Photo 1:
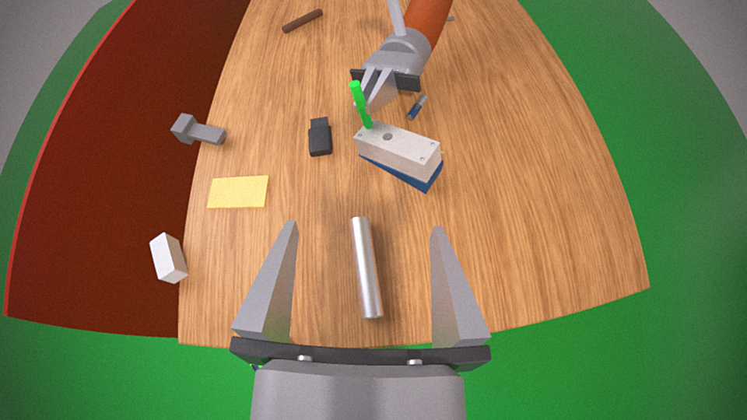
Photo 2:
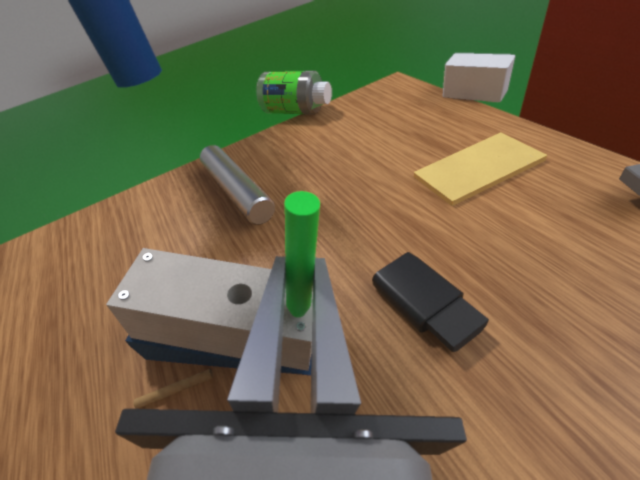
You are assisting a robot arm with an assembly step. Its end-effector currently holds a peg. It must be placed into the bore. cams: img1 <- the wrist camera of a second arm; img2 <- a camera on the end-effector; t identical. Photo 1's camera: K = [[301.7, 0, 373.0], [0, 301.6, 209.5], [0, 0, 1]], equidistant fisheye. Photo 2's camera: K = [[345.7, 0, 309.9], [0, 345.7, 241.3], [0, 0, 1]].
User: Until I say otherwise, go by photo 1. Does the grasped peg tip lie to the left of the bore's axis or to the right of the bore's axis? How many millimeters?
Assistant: left, 17 mm
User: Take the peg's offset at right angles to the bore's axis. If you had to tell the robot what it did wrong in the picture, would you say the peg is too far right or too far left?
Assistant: I'd say it's too far left.
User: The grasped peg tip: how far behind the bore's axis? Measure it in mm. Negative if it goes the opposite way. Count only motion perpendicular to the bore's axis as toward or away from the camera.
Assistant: 22
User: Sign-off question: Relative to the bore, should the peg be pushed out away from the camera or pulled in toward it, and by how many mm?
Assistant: In toward the camera, 22 mm
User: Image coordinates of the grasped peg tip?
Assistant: [369, 127]
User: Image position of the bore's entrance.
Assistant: [387, 136]
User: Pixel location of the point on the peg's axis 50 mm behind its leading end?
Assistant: [357, 93]
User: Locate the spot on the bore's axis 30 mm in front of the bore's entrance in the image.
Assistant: [382, 116]
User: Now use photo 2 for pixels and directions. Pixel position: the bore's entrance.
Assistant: [239, 293]
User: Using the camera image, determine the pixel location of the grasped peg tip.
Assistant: [298, 310]
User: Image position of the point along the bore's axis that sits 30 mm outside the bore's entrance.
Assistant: [231, 251]
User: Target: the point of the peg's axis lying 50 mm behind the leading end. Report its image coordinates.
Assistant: [301, 232]
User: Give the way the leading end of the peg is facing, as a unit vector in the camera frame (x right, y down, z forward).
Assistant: [-0.05, 0.66, 0.75]
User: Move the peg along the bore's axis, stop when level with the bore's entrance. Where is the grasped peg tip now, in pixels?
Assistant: [298, 310]
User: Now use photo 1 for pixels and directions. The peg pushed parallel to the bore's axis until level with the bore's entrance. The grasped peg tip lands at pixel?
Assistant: [369, 127]
